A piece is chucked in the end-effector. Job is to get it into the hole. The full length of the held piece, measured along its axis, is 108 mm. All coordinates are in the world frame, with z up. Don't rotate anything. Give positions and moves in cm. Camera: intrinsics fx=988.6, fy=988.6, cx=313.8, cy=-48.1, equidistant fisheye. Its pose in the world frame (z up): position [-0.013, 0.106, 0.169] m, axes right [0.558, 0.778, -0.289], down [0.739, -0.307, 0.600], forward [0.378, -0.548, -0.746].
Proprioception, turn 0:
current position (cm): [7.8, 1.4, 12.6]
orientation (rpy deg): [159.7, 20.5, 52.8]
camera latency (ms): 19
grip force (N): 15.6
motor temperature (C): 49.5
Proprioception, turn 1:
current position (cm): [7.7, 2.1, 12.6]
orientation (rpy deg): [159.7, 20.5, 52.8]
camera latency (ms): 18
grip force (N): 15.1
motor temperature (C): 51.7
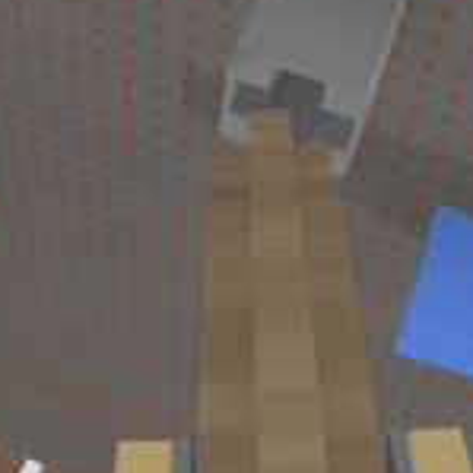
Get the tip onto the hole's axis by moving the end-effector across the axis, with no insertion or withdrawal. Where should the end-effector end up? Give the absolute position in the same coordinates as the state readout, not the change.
[7.9, 1.9, 12.6]
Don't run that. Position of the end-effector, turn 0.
[7.8, 1.4, 12.6]
